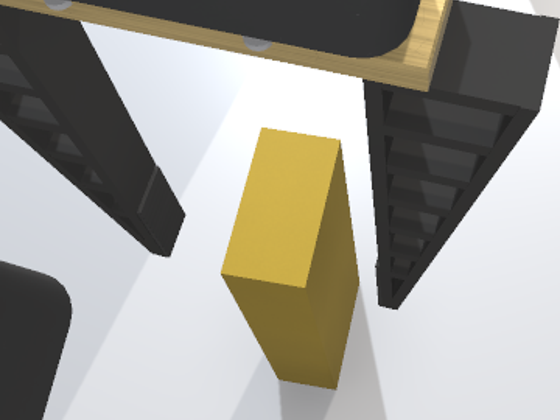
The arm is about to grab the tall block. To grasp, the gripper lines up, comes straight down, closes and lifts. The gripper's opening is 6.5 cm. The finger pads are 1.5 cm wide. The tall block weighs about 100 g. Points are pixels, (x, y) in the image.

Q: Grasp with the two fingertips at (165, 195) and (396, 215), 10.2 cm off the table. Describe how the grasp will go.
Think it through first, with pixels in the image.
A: Way in: clear.
The fingers overlap it by 0.6 cm from their tips.
Width at the pads: 2.3 cm
Once gripped, the pads press on it head-on.
Weight: about 100 g
Center of mass: (304, 278), 0.3 cm horizontally from the middle of where it's gripped
The pads can hold that.
Answer: It's held firmly, and lifts cleanly.
